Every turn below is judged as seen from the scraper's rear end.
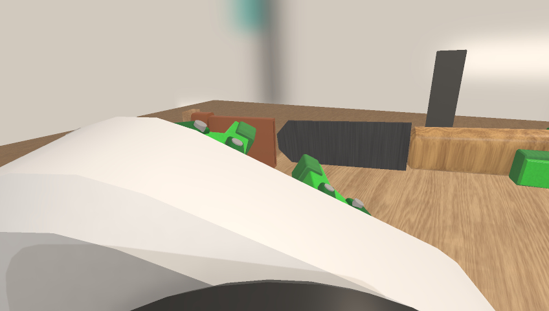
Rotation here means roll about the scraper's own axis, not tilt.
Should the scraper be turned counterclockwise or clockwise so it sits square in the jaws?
Clockwise

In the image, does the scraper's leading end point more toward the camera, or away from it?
Away
